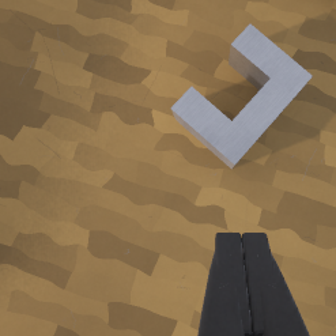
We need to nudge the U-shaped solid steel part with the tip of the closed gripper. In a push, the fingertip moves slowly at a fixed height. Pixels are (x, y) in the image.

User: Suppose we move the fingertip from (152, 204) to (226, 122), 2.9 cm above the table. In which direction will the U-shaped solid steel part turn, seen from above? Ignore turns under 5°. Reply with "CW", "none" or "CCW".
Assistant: none
